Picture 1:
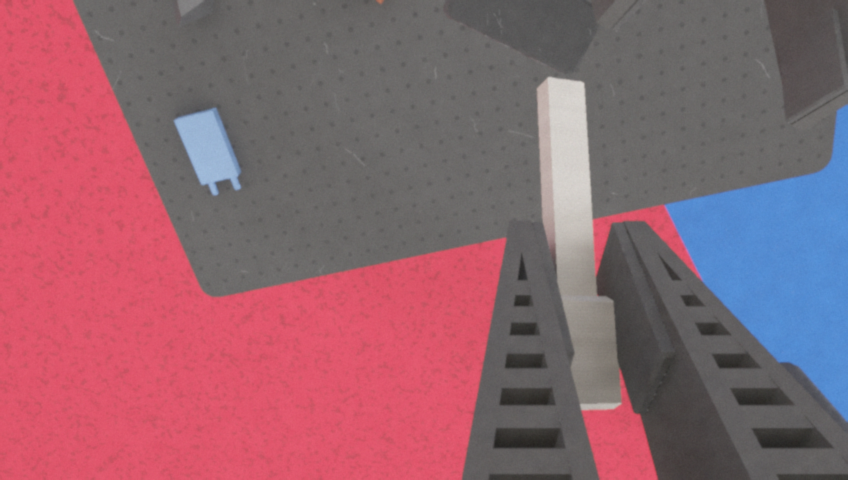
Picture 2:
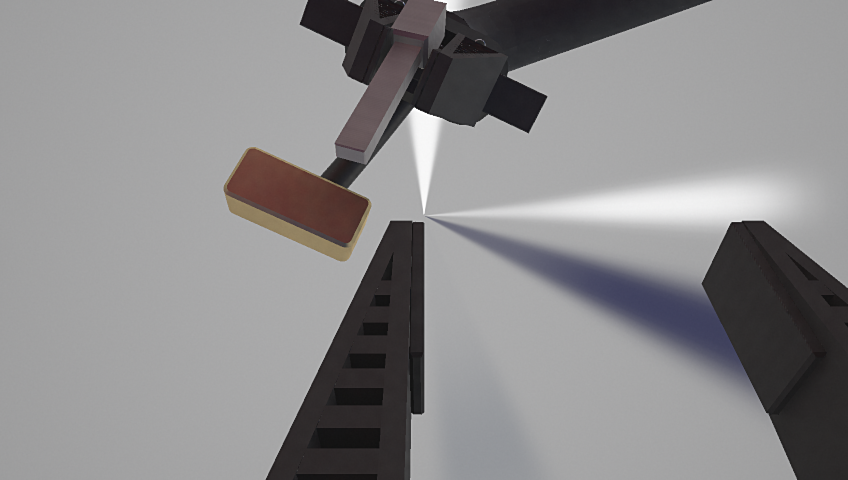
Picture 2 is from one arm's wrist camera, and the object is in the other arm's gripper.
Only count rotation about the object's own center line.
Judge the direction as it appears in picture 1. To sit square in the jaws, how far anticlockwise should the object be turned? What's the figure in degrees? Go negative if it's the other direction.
15
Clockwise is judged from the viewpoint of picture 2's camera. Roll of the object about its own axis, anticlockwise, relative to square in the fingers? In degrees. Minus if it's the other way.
15
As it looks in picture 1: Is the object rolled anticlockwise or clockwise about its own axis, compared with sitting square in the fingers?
clockwise
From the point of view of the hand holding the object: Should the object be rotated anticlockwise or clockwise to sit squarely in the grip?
anticlockwise
